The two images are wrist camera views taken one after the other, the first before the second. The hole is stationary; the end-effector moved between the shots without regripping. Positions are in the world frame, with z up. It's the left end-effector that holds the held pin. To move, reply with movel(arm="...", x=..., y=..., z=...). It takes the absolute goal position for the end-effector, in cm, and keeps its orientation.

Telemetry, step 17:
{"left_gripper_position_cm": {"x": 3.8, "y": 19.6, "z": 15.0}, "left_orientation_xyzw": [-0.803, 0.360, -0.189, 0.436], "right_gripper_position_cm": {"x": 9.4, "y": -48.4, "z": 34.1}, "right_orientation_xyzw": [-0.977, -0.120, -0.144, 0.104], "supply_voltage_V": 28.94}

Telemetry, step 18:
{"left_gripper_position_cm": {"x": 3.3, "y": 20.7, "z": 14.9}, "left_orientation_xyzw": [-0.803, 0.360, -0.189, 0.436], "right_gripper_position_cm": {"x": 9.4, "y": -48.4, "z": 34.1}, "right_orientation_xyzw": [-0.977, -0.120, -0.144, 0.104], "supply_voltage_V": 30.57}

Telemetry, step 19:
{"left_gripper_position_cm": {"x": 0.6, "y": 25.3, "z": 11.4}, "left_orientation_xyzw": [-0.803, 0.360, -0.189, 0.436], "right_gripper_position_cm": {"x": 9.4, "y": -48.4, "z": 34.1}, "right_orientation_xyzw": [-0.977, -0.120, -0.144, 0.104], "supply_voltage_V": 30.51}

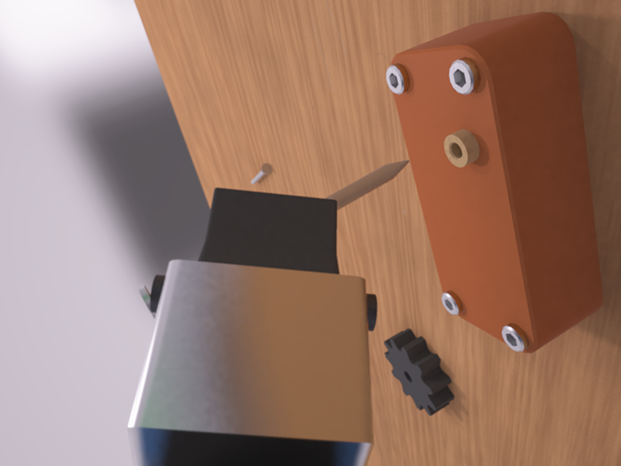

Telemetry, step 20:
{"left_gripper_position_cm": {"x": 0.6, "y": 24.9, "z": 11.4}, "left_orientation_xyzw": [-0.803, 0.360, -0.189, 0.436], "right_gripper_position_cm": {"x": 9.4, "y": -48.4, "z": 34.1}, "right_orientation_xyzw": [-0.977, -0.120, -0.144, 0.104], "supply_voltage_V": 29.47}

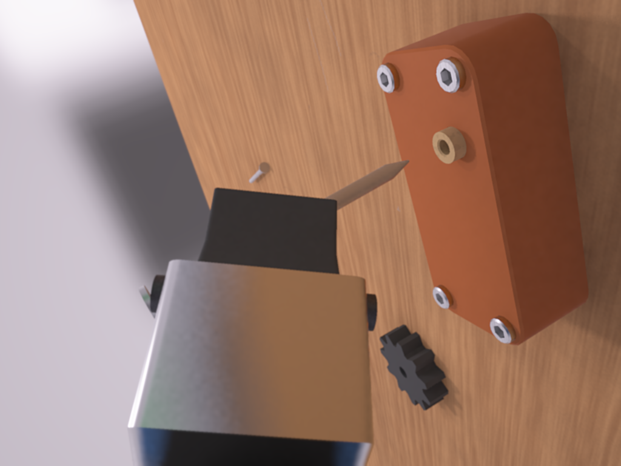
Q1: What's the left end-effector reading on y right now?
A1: 24.9 cm
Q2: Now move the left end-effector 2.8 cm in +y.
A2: movel(arm="left", x=0.6, y=27.7, z=11.4)
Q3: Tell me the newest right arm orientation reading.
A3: [-0.977, -0.120, -0.144, 0.104]
